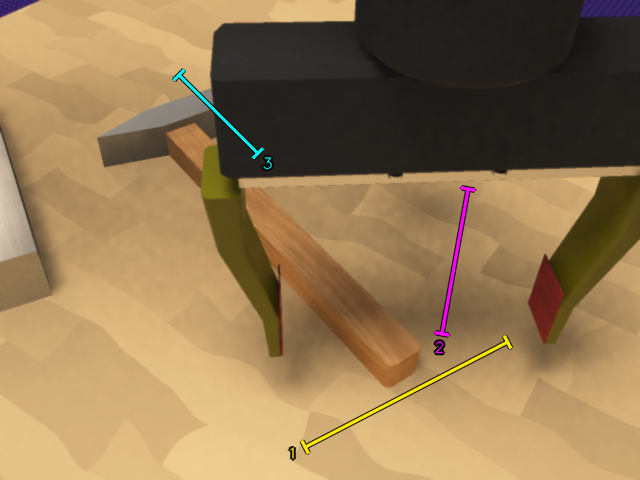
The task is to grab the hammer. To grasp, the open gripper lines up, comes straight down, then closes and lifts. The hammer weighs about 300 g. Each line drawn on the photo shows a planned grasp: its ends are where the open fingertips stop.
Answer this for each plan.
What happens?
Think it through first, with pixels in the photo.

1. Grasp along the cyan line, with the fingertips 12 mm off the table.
Open fingertips: [179, 74] and [257, 153]
Way in: clear.
The fingers overlap it by 10 mm from their tips.
Width at the pads: 21 mm
Once gripped, the pads press on it head-on.
Weight: about 300 g
Center of mass: [189, 138], 32 mm horizontally from the middle of where it's gripped
The pads can hold that.
Answer: It's held firmly, and lifts cleanly.
